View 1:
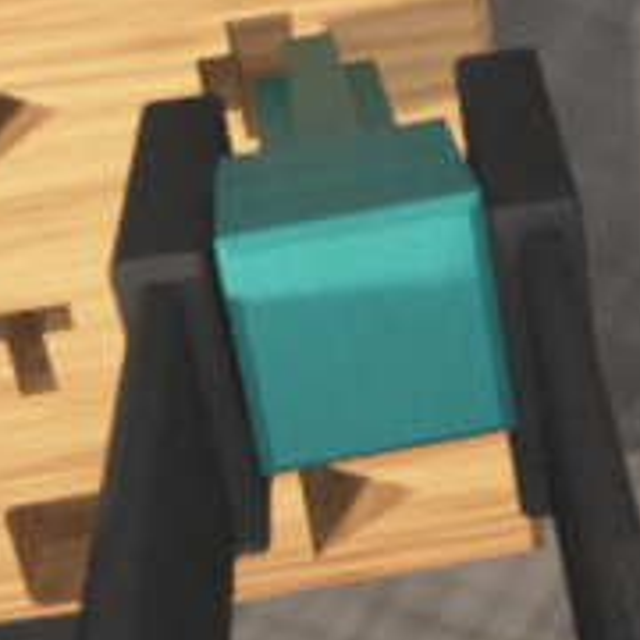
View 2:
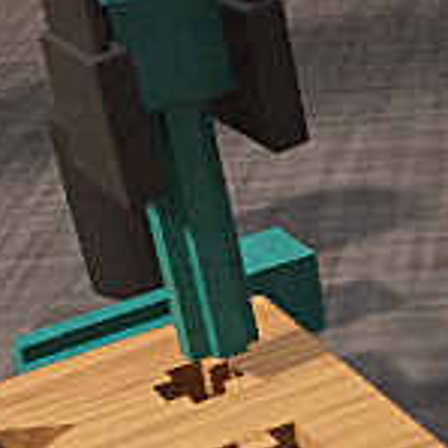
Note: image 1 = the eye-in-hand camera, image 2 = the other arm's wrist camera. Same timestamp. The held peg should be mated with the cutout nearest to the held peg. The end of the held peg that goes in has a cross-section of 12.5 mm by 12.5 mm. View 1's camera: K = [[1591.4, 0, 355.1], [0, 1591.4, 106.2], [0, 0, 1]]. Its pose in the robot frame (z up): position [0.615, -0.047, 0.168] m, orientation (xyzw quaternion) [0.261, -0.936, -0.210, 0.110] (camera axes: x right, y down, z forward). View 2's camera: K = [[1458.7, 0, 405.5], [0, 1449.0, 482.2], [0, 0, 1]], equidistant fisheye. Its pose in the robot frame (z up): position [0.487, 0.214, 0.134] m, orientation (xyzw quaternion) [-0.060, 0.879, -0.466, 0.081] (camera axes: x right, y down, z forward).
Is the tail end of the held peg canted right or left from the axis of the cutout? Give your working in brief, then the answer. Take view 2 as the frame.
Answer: Tip at (221, 348)
50 mm back along its center line: (156, 60)
If it were straight, that would be at (174, 67)
The difference has a component of 16.5 px left
At about 6.38 px/mm, that's 16.5 / 6.38 = 2.6 mm
Its tail end leans asin(2.6 / 50) = 3° that way, so its tip points right
So: Left

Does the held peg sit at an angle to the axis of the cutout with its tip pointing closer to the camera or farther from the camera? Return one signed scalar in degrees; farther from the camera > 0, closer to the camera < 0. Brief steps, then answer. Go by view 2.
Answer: If it were straight, the held peg would be seen about 63° from end-on
It's seen about 73° from end-on
Its tail end leans 73 - 63 = 10° farther from the camera, so its tip points closer to the camera
So: -10
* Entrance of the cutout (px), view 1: (267, 77)
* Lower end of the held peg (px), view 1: (318, 92)
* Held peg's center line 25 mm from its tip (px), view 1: (333, 168)
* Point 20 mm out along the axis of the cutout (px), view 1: (277, 169)
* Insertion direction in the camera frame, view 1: [-0.10, -0.45, 0.89]
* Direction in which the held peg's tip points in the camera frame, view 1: [-0.08, -0.27, 0.96]
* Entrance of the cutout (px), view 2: (197, 381)
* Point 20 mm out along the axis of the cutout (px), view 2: (178, 275)
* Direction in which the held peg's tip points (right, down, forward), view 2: [0.17, 0.90, 0.40]
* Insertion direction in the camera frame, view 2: [0.09, 0.83, 0.55]
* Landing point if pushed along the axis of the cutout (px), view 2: (225, 372)
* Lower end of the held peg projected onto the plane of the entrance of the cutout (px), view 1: (314, 73)
